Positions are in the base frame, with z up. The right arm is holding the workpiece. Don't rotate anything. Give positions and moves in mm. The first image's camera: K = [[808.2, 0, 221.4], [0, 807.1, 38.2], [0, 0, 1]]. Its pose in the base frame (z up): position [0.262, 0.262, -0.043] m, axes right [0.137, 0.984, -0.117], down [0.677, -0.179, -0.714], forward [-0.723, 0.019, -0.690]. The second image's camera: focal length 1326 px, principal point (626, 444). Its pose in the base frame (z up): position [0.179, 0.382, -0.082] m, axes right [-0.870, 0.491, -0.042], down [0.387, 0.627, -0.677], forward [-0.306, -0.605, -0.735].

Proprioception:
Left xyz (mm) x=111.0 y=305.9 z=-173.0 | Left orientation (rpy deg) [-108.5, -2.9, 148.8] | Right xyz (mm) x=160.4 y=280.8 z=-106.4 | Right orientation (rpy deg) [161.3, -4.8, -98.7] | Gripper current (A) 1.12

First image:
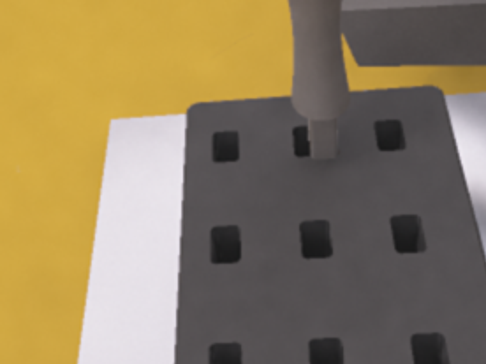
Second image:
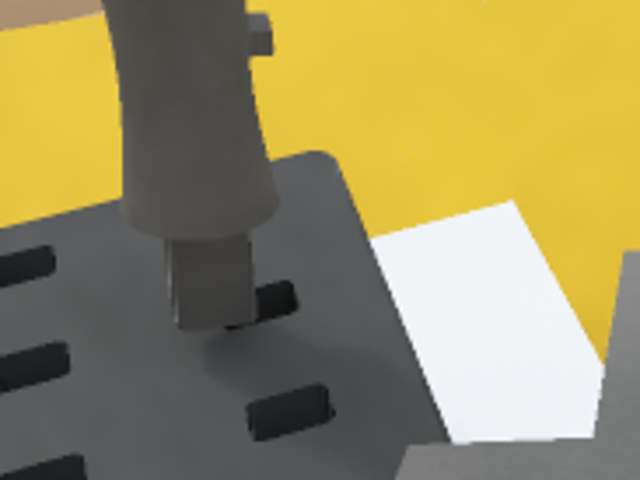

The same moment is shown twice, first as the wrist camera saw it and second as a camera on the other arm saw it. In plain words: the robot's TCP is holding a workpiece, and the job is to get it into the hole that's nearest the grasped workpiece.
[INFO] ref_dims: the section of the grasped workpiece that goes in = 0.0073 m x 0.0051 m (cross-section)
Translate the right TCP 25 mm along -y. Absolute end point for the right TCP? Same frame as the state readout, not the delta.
x=160.4 y=255.8 z=-106.4
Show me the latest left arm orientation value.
[-108.5, -2.9, 148.8]
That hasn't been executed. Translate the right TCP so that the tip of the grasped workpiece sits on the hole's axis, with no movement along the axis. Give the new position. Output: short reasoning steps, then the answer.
Now at x=160.4 y=280.8 z=-106.4
Move by x=-4.2 y=-2.4 z=0.0
x: 160.4 - 4.2 = 156.2
y: 280.8 - 2.4 = 278.4
z: -106.4 + 0.0 = -106.4
Final answer: x=156.2 y=278.4 z=-106.4
